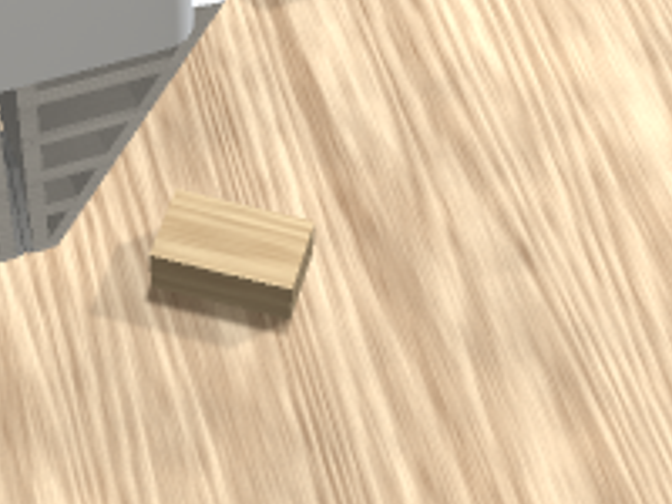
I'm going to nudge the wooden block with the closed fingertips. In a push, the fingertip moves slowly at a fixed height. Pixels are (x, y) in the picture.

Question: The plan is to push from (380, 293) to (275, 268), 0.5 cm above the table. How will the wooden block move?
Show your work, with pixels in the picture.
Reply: In the picture, it goes mostly left.
The center of mass is at (232, 254). Projected to the push's height, it's at (232, 259).
The push's line passes through the center of mass.
Pushing left, through the center of mass, slides it with almost no turn.
Answer: It slides along with almost no turn.
